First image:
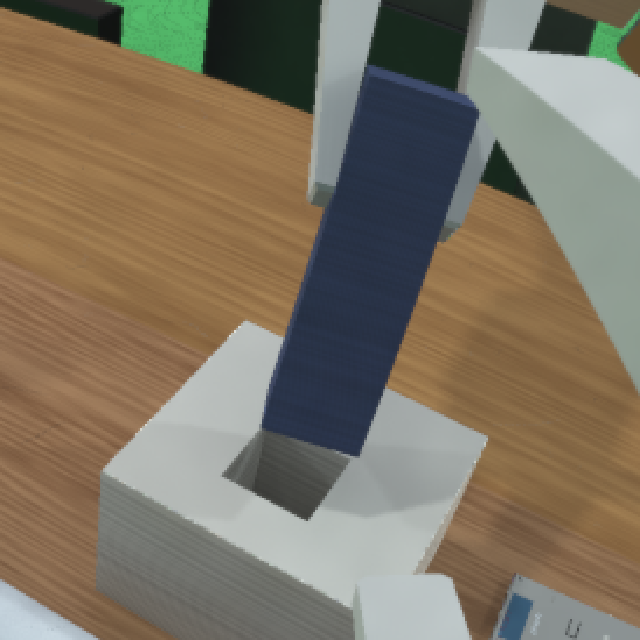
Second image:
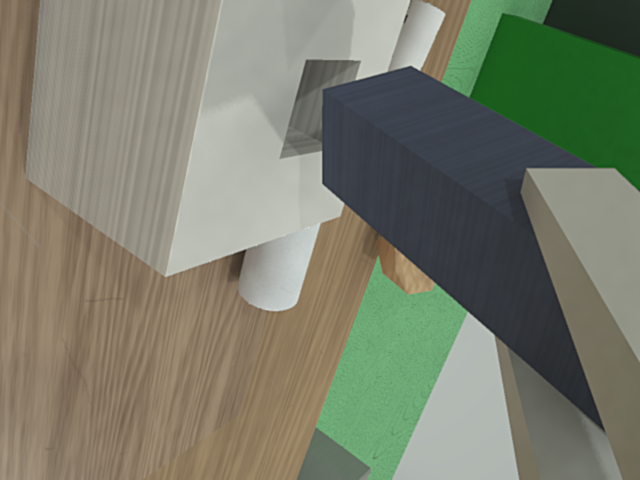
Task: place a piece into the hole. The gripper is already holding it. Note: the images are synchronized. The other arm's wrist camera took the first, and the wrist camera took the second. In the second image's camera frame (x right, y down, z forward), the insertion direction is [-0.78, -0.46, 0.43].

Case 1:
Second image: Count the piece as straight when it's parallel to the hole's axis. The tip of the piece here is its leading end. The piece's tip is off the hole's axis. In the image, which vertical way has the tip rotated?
Up
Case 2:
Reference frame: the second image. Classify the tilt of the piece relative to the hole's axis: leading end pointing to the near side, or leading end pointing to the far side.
Far side
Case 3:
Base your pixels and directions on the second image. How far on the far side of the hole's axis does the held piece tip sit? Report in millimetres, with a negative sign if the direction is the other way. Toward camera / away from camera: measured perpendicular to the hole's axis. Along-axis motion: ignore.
-5.0
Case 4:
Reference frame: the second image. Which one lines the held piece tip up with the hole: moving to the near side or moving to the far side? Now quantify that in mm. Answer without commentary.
5.0 mm to the far side
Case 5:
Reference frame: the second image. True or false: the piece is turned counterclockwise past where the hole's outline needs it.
True
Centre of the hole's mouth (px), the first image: (287, 467)
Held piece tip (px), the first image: (311, 420)
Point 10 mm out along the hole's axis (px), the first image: (293, 445)
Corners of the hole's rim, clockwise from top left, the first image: (268, 418), (351, 459), (307, 521), (220, 475)
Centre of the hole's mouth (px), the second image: (321, 108)
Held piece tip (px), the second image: (365, 125)
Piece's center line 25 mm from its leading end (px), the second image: (422, 165)
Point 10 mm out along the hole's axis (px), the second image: (348, 120)
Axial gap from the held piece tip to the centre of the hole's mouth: 18.3 mm
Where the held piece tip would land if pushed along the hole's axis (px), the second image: (314, 101)
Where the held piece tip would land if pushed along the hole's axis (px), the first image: (300, 462)
